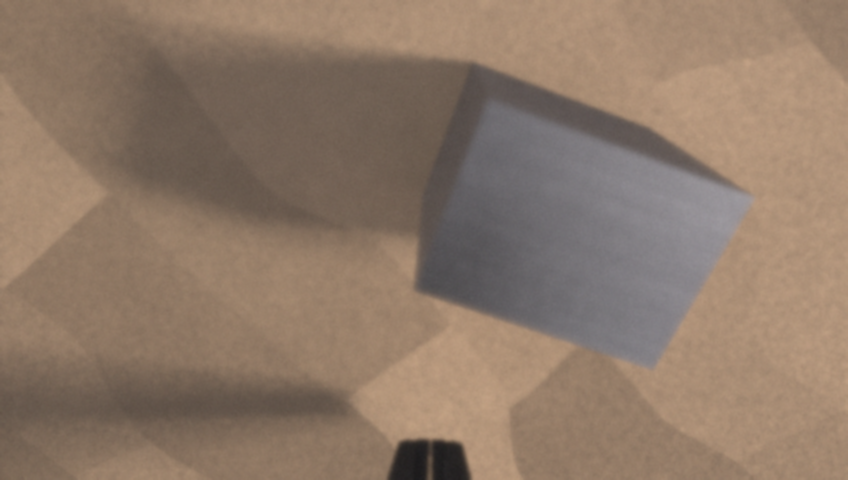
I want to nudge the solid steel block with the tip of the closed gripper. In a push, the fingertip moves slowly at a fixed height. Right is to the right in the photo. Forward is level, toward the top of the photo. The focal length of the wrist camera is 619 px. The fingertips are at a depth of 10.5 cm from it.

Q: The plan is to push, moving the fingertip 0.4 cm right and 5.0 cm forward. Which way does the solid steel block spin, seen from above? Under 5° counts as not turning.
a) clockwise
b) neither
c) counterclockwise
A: a

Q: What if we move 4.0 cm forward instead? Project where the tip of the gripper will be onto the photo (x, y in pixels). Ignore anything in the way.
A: [431, 235]

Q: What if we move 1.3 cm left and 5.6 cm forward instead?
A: [338, 124]
